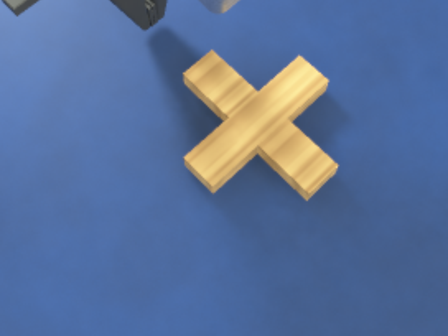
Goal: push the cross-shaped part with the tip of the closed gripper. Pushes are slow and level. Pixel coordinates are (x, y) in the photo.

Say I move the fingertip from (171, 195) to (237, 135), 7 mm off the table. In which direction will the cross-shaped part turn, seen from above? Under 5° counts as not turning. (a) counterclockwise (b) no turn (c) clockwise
b
